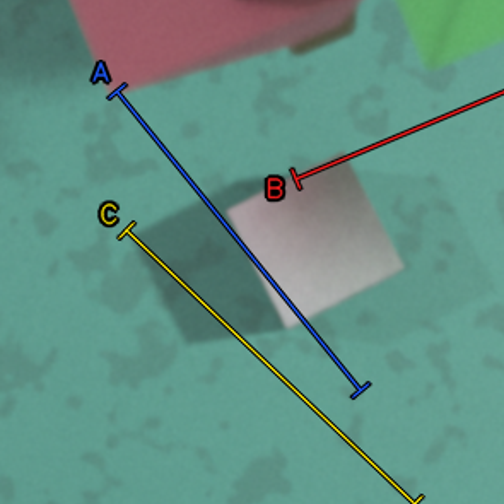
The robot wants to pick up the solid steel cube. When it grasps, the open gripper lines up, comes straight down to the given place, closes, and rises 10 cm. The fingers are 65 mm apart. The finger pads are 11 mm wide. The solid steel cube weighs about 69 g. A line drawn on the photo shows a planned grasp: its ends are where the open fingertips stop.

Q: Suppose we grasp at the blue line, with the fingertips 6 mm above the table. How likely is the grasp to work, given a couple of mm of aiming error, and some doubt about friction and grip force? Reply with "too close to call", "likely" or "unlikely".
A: likely
